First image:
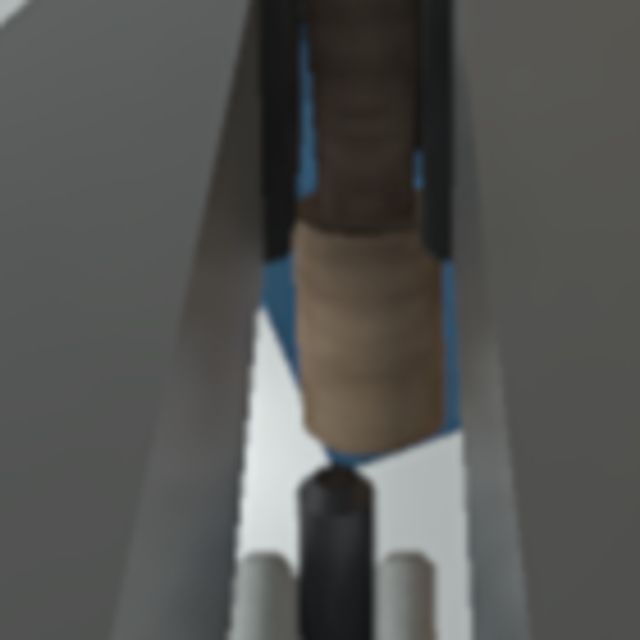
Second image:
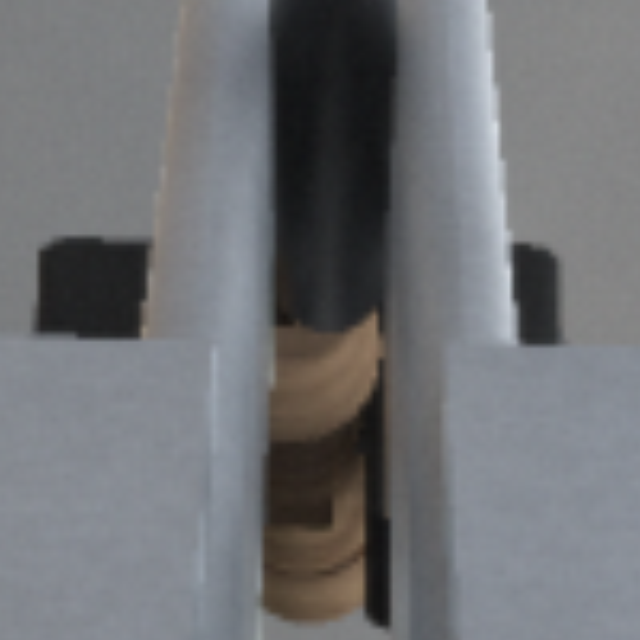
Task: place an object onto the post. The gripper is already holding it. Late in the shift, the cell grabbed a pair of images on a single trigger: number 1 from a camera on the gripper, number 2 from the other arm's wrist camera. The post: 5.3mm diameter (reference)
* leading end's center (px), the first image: (373,421)
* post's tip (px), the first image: (335,476)
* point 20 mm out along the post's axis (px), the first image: (332,202)
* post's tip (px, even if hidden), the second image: (330,291)
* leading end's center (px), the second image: (279,272)
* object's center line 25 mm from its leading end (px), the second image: (293,402)
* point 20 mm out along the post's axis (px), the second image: (327,439)
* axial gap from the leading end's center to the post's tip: 3 mm
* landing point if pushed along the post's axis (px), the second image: (278,250)
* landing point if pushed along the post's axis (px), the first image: (374,456)

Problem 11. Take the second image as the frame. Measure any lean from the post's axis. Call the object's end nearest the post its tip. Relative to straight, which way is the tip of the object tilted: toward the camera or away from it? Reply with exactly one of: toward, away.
toward

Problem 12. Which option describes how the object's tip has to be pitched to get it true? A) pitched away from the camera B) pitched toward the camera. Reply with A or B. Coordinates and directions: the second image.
A

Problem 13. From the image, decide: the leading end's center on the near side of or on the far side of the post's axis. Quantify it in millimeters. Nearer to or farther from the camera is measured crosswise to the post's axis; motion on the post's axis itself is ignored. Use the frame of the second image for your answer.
2 mm to the far side

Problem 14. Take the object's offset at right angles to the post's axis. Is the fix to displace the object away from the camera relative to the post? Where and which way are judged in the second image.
No

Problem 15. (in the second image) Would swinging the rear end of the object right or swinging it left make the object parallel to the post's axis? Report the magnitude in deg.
1.5° left
